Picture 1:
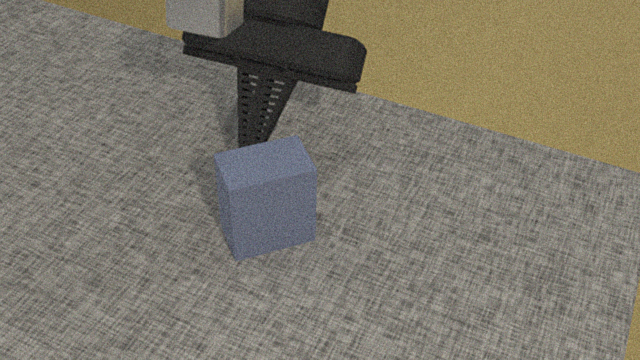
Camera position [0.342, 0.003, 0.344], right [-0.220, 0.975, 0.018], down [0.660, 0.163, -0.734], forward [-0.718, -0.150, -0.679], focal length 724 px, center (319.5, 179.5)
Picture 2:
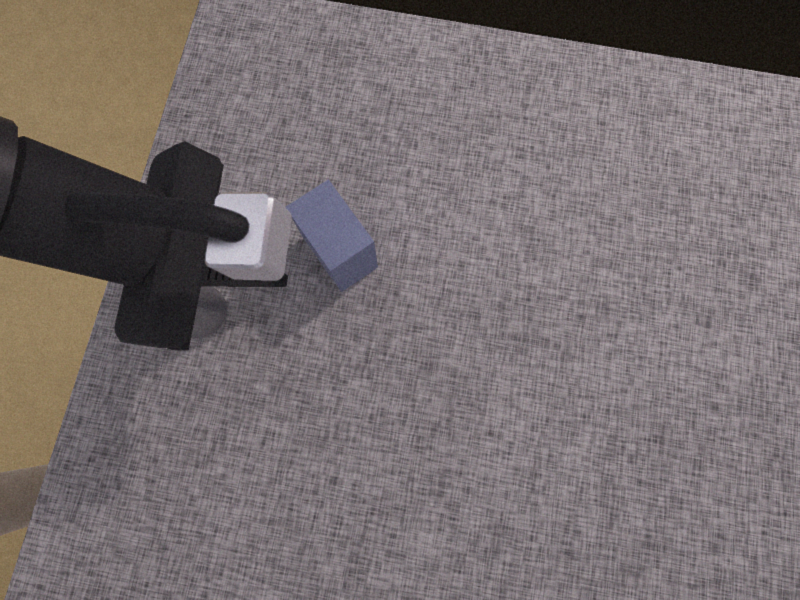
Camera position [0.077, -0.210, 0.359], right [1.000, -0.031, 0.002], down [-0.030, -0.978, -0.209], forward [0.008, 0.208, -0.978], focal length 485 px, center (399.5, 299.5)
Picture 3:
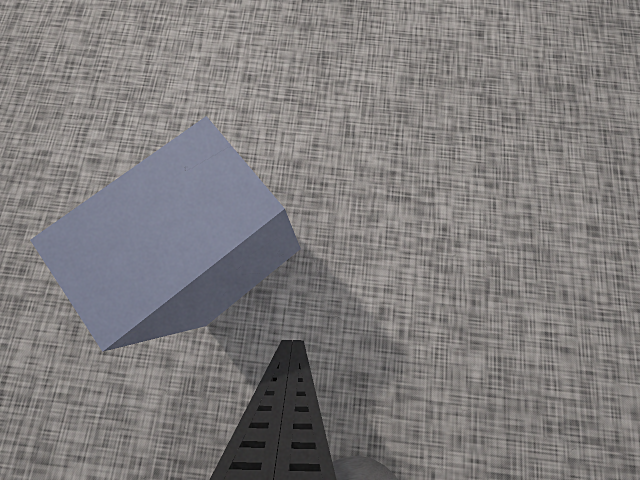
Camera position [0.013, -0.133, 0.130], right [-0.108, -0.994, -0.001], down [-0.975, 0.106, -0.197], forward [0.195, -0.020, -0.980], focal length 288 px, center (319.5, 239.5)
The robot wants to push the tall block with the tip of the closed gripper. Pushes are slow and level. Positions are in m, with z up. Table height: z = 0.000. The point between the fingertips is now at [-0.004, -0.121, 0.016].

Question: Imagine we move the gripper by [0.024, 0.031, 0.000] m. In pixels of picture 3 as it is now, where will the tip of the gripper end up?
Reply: [209, 291]

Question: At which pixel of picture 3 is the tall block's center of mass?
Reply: [206, 245]

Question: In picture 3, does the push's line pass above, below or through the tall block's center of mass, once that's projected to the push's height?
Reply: Below it

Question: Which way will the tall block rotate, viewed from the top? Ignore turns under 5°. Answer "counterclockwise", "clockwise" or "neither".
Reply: clockwise
